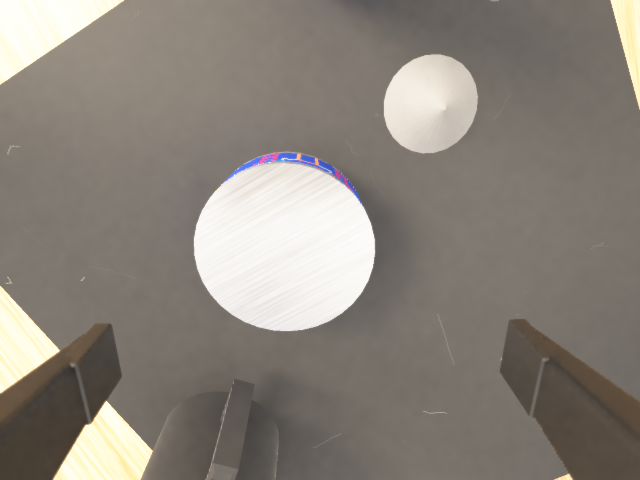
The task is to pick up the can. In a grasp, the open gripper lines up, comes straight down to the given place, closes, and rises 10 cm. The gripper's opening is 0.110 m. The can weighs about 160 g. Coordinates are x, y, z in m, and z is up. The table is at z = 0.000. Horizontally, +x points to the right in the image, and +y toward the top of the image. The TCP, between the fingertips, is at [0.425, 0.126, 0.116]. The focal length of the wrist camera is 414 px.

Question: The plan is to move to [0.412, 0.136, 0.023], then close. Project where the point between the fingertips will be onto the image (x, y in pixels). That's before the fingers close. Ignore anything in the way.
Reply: [283, 218]

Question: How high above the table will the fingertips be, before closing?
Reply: 0.023 m

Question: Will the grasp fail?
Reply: No.

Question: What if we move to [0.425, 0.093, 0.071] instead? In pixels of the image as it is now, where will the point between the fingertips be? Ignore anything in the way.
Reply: [312, 352]

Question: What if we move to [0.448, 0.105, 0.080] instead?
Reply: [370, 338]

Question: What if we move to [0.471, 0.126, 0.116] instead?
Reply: [469, 346]

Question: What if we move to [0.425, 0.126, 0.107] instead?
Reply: [312, 331]

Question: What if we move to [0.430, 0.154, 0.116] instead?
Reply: [330, 259]

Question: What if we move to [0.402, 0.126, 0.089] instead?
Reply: [243, 302]

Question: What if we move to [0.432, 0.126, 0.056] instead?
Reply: [327, 263]

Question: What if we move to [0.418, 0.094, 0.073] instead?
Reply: [293, 353]
